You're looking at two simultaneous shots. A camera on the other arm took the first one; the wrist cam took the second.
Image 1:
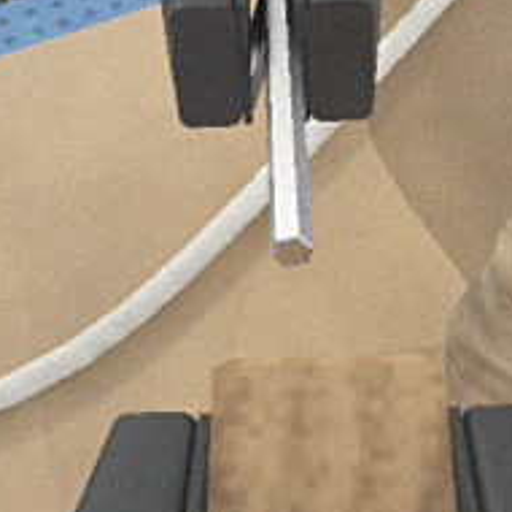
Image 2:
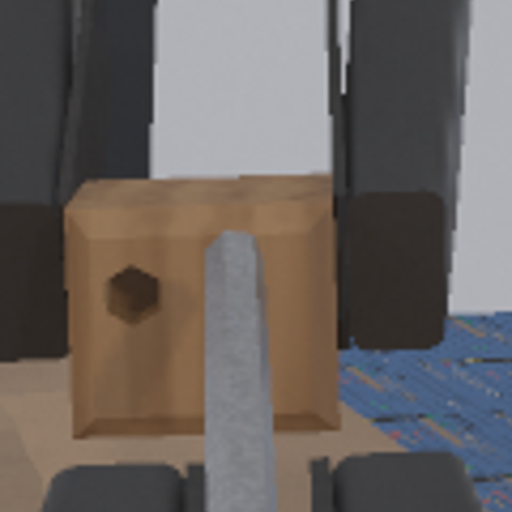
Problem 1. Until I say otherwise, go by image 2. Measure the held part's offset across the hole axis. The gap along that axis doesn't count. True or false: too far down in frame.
False

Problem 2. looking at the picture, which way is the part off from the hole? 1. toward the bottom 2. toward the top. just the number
2

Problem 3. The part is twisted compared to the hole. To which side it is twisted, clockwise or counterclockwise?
Counterclockwise

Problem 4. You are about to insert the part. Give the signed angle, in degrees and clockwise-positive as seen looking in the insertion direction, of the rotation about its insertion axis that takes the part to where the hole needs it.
+17.7°

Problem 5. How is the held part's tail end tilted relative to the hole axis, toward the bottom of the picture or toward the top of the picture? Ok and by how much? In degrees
Down, 18.3°

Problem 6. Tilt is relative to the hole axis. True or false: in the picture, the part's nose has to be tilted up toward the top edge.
False

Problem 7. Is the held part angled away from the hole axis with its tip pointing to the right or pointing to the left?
Left

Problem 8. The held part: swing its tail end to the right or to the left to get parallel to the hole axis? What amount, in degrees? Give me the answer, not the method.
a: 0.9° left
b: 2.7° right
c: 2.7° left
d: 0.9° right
c
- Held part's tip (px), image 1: (292, 252)
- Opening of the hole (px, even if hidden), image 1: (383, 377)
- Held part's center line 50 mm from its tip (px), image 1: (280, 25)
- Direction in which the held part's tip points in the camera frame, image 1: [0.04, 0.53, -0.85]
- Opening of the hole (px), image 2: (132, 295)
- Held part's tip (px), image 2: (234, 253)
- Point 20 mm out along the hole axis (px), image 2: (112, 343)
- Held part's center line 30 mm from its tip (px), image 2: (240, 457)
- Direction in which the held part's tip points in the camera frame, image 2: [-0.02, -0.35, 0.94]
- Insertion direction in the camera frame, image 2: [0.03, -0.04, 1.00]
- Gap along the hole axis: 1.2 cm
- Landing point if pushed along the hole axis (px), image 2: (239, 229)
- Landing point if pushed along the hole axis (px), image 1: (292, 354)
